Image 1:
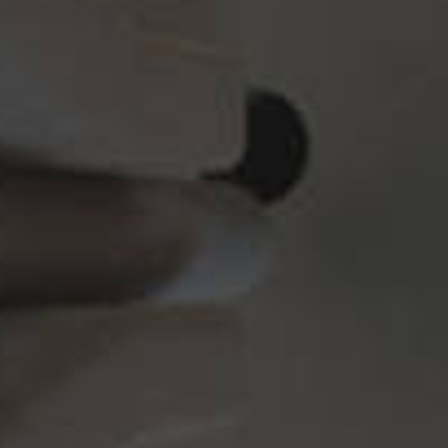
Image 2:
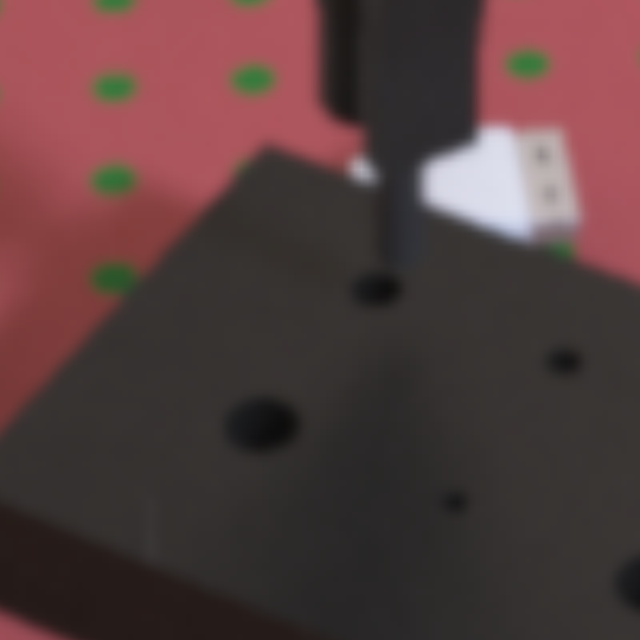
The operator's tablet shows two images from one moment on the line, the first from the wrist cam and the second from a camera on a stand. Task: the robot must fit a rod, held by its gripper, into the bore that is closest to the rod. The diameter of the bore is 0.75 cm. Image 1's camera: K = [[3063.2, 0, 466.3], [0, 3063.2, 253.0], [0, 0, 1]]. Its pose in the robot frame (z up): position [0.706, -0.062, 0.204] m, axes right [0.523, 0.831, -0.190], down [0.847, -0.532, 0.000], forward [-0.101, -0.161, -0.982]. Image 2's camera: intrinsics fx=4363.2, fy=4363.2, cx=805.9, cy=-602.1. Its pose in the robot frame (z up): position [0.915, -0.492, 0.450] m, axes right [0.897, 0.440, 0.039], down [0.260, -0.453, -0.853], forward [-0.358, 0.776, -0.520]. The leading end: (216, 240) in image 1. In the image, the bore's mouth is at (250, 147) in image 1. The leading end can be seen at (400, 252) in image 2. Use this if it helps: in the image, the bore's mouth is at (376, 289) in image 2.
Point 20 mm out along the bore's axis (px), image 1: (156, 135)
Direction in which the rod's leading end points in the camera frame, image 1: [0.19, 0.00, 0.98]
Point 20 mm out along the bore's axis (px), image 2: (374, 181)
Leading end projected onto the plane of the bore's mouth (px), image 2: (401, 312)
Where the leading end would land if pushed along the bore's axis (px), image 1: (265, 241)
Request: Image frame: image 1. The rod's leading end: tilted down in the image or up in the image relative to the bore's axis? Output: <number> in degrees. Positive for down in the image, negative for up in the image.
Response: 0
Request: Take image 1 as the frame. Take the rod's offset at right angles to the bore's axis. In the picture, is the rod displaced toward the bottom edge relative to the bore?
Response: Yes
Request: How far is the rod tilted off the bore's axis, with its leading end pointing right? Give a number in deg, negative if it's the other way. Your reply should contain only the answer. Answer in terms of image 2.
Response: 0
